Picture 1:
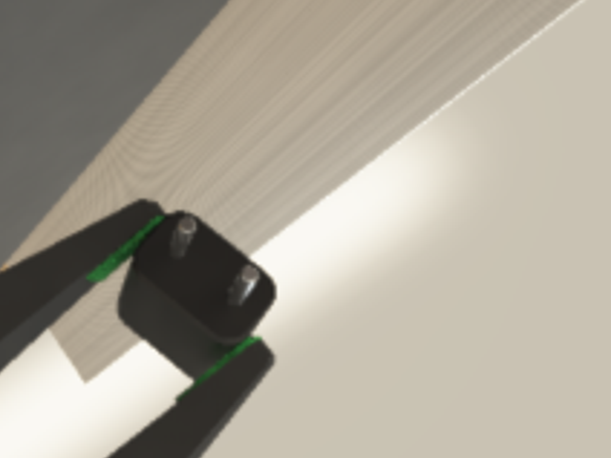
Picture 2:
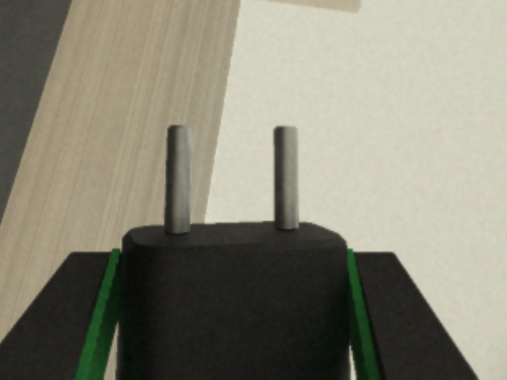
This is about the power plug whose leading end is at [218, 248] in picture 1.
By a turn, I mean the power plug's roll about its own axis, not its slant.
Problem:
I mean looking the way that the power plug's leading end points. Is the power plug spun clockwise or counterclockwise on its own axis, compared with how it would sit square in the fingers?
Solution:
Clockwise
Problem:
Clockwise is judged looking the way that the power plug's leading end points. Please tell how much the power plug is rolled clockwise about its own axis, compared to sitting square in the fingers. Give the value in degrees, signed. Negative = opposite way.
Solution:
15
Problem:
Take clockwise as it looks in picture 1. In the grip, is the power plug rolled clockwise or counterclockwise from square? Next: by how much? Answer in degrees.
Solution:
Counterclockwise, 15°
